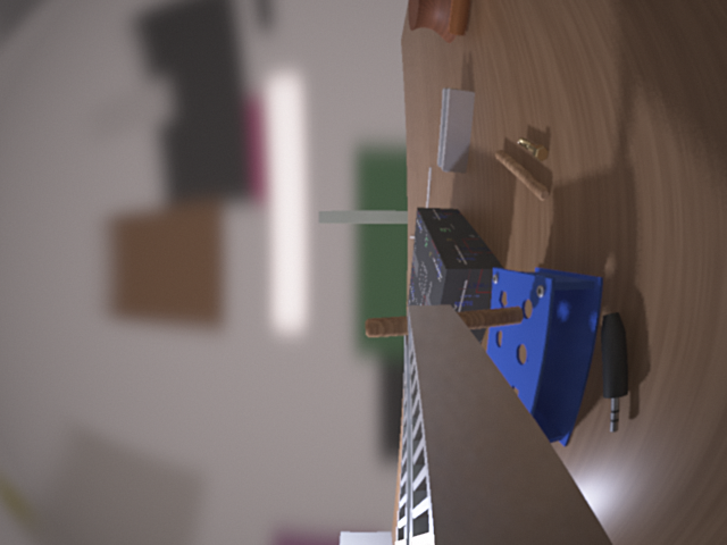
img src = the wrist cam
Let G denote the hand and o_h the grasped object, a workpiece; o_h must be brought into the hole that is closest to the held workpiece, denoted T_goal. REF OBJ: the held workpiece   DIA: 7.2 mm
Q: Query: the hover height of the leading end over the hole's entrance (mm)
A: 4 mm
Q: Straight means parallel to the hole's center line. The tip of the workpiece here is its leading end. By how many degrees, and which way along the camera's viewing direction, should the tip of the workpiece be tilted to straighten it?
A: 3° away from the camera
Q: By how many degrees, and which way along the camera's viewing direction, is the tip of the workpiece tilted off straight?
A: 3° toward the camera
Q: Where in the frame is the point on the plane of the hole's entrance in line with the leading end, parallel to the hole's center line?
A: x=528, y=314
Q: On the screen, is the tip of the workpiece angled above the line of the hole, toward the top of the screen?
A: Yes
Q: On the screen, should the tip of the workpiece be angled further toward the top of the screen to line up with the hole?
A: No
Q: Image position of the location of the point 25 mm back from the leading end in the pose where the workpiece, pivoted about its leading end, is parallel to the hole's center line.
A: x=465, y=317
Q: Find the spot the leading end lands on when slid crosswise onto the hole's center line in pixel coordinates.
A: x=519, y=309
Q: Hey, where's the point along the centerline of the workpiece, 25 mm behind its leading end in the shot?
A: x=464, y=320
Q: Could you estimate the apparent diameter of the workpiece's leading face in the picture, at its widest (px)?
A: 12 px
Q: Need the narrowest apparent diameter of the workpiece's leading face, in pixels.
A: 5 px
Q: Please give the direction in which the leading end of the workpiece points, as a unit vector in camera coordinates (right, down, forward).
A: [1.00, -0.06, -0.05]
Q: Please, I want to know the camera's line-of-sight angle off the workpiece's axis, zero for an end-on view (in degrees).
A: 62°
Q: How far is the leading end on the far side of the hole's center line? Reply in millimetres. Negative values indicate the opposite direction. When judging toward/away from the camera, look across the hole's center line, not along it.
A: -1
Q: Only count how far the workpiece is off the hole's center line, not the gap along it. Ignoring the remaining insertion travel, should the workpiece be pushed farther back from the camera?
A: Yes.
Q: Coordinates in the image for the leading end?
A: x=521, y=314
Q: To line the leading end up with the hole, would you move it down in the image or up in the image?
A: up
